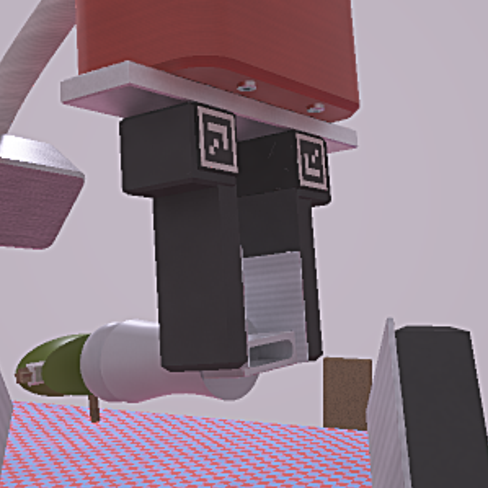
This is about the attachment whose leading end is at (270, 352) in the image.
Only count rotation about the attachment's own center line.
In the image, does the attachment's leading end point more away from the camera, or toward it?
Toward
